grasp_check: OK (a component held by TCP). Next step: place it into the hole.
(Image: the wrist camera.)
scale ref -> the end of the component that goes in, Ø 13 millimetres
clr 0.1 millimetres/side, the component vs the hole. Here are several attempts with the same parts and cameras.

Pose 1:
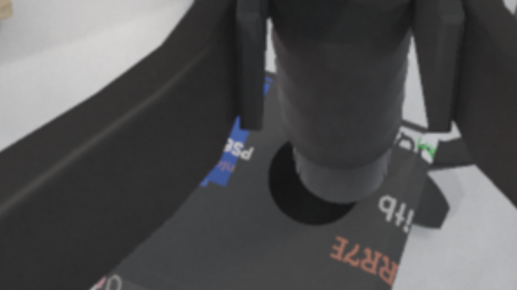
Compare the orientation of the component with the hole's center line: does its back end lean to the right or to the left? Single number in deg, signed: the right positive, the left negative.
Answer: -3

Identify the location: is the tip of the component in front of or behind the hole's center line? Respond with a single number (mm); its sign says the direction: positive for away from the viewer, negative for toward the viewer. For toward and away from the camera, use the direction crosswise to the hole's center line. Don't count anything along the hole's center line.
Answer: +2.2

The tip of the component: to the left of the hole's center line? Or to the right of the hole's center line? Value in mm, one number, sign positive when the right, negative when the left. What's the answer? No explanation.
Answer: +3.4

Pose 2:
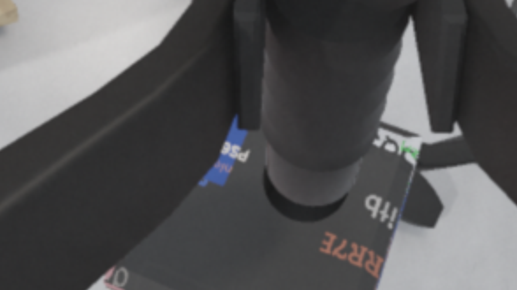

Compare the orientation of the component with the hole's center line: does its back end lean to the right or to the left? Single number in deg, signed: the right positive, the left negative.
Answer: +2

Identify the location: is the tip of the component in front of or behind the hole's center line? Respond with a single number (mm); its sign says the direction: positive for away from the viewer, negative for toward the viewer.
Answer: -2.6

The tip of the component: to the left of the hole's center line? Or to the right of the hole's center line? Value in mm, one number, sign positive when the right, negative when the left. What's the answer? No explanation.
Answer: +0.7

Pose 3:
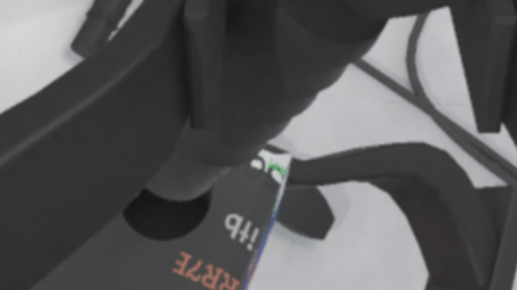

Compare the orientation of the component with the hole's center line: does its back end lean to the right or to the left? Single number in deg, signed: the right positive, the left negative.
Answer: +19

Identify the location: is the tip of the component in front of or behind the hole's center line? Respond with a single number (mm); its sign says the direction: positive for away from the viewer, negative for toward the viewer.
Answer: +1.0

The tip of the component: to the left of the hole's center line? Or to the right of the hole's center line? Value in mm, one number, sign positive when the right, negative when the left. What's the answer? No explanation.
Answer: +1.1

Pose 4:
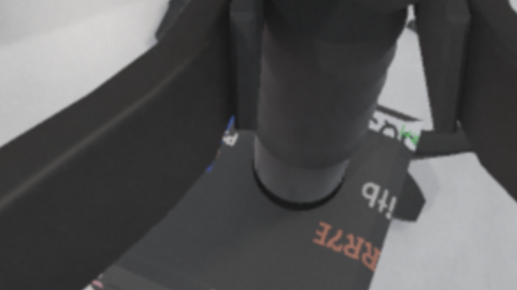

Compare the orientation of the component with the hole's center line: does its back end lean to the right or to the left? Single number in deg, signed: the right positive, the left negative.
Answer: +3

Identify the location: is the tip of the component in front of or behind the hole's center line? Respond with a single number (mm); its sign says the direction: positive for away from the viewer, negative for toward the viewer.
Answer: 0.0

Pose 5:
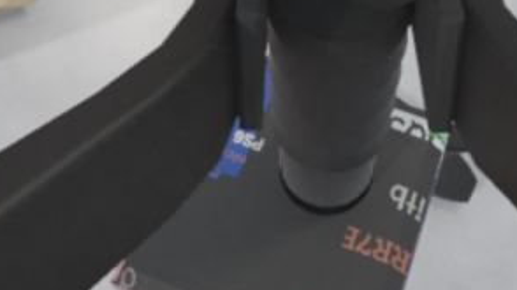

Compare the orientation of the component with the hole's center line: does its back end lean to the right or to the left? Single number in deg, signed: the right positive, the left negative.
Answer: +2

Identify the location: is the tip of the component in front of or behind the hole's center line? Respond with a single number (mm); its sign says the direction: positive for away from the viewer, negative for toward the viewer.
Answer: +0.1

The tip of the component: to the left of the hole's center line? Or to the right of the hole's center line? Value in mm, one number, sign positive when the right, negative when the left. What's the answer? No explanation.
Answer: +0.1

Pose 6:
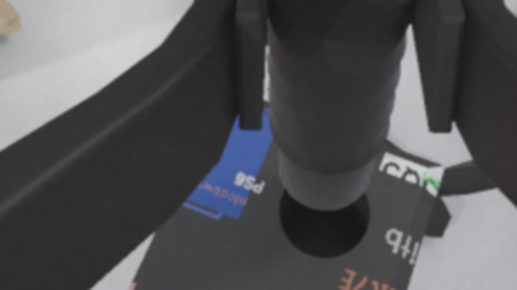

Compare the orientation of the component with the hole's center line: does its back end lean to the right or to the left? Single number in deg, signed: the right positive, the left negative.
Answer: 0

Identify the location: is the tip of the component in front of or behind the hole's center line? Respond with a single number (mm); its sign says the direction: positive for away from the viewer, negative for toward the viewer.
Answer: +2.5

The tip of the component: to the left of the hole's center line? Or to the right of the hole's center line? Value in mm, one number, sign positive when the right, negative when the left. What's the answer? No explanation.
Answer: -0.5

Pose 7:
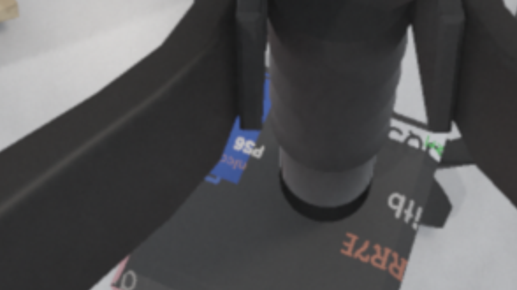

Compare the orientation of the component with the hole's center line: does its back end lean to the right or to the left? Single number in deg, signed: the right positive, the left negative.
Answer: 0

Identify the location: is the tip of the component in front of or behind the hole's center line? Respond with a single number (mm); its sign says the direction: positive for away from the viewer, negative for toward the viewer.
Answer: 0.0

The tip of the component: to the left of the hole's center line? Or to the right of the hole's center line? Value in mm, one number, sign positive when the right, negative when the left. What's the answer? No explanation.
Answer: 0.0
